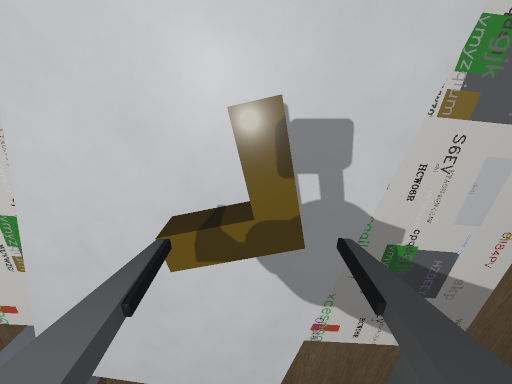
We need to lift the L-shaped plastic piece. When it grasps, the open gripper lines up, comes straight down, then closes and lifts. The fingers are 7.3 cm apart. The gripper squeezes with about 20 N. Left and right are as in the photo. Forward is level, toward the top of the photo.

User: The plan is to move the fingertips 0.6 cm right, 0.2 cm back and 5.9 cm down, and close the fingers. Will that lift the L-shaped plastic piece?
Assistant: Yes
